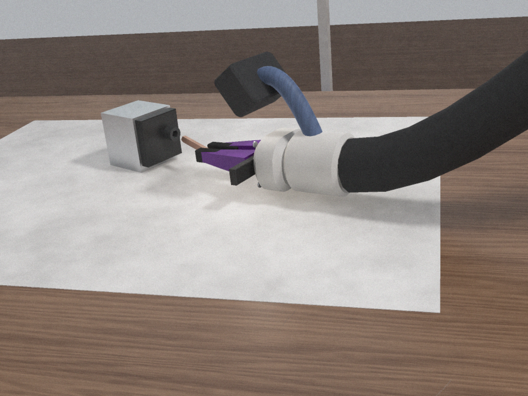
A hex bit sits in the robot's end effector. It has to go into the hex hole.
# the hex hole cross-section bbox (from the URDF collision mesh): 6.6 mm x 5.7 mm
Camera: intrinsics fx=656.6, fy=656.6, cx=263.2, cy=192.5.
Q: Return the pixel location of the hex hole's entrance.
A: (175, 134)

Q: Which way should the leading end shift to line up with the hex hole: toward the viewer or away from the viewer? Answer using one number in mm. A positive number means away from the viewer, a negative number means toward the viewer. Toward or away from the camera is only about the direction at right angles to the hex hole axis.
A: -1.0

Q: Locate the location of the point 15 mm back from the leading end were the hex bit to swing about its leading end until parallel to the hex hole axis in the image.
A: (196, 141)

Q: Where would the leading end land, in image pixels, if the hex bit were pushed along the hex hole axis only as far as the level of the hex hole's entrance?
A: (175, 137)

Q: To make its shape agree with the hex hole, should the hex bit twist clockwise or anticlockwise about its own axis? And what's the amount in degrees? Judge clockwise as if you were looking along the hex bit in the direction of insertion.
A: Hard to tell from this view: probably between 19.0° clockwise and 26.0° anticlockwise. I'd look again from closer, or from another side.

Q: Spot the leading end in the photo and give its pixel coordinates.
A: (183, 138)

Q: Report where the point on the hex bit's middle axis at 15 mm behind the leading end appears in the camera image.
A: (192, 143)

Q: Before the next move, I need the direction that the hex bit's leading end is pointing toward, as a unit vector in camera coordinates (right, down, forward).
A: [-0.60, -0.35, 0.72]

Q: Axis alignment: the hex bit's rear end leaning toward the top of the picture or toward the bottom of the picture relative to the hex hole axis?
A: down

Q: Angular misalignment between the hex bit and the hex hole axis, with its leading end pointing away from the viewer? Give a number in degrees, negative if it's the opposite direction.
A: +10.8

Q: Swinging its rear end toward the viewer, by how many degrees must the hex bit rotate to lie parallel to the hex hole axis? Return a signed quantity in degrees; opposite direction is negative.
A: -10.8

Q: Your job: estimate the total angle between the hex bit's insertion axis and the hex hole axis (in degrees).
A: 15.0°
